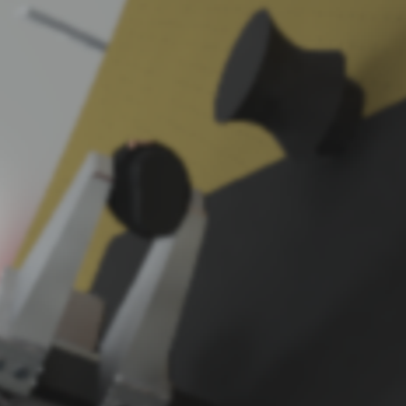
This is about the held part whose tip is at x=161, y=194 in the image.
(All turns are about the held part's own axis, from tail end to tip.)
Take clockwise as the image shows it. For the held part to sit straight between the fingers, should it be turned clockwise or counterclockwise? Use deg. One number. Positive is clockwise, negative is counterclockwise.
+20
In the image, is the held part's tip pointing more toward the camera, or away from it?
toward
